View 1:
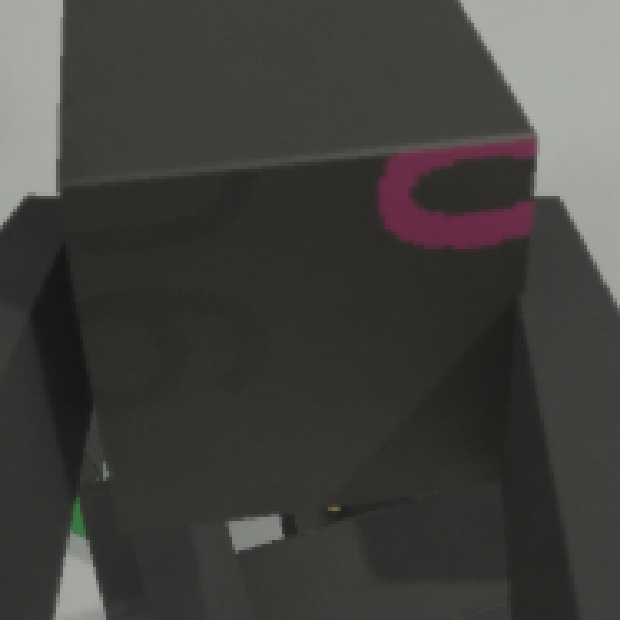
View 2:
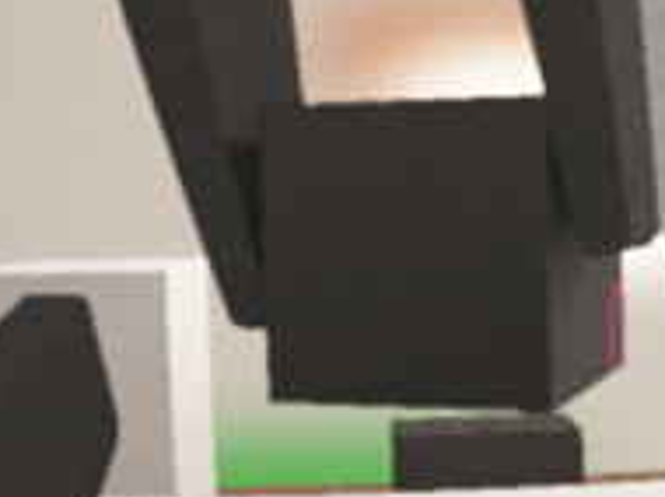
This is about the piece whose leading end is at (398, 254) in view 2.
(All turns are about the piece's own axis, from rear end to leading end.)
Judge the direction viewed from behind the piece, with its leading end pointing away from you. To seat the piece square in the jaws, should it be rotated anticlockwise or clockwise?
clockwise
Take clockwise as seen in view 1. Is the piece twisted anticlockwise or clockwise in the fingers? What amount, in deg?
anticlockwise, 11 degrees
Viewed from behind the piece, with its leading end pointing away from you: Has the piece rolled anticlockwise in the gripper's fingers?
yes
